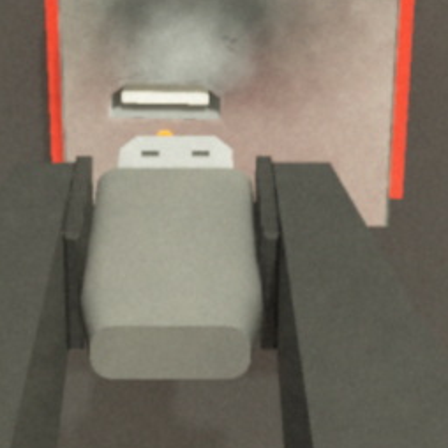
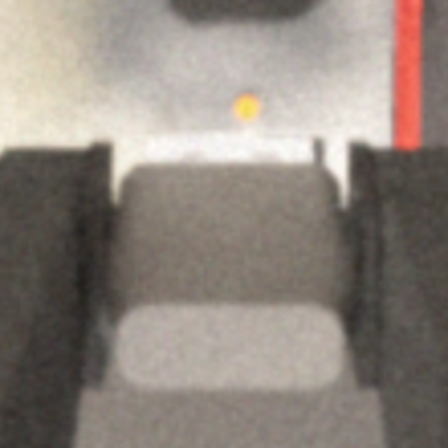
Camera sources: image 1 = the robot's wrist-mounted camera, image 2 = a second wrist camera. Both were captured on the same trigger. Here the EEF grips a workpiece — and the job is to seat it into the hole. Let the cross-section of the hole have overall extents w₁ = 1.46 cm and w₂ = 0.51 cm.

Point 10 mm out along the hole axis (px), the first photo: (160, 144)
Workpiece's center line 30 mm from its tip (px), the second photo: (229, 309)
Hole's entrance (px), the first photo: (164, 101)
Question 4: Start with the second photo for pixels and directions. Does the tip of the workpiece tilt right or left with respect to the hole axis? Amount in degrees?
Right, 2°
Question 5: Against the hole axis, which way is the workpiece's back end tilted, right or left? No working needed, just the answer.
Left
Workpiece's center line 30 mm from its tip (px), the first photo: (171, 310)
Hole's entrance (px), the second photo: (247, 164)
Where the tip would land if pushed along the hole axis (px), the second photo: (227, 136)
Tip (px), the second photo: (229, 162)
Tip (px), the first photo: (176, 151)
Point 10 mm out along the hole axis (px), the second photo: (252, 201)
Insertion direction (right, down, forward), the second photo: [-0.03, -0.14, 0.99]
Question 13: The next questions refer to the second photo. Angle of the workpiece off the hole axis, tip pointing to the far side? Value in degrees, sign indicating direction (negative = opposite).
-1
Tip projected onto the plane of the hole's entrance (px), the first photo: (178, 119)
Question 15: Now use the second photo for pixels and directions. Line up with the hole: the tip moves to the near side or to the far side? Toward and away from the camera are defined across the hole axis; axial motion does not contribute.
Far side
